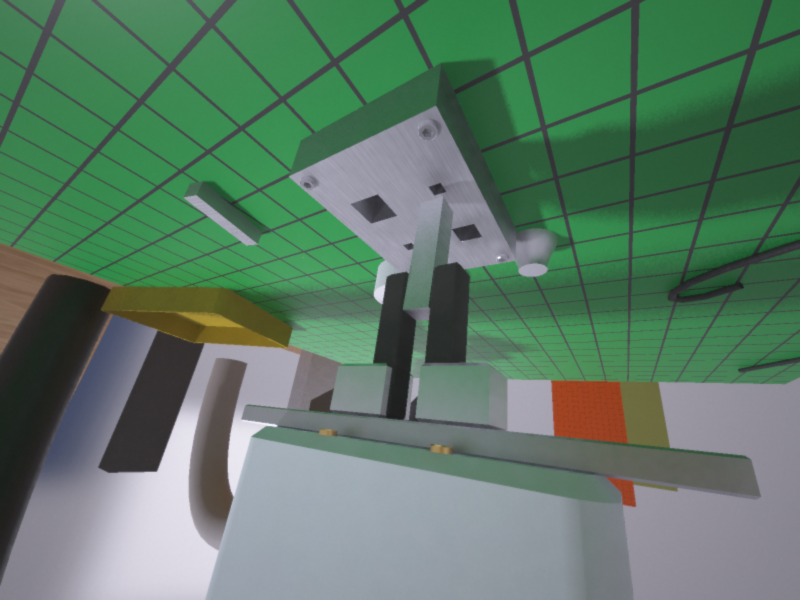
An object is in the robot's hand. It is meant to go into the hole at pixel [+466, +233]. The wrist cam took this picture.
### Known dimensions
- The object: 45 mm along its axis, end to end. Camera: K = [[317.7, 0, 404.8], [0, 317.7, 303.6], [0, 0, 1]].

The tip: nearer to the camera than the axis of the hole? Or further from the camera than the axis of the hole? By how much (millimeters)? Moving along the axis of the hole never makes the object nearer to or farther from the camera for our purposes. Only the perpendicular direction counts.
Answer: nearer, 26 mm
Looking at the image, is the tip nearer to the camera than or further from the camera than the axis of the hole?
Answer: nearer
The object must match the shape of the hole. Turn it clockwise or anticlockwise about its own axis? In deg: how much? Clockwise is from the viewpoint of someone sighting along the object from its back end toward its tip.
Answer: 0 degrees
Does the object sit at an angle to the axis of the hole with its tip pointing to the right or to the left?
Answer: right
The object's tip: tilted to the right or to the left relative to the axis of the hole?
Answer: right
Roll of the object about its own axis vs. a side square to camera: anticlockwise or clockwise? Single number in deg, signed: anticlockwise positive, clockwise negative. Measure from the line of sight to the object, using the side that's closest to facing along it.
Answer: +32
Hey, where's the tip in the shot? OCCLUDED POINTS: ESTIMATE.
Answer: [437, 207]
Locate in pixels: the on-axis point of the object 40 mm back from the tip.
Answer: [424, 301]
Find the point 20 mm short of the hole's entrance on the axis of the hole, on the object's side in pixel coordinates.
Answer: [464, 271]
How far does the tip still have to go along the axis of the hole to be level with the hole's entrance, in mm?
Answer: 7 mm
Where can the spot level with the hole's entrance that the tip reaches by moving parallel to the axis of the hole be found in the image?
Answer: [438, 192]
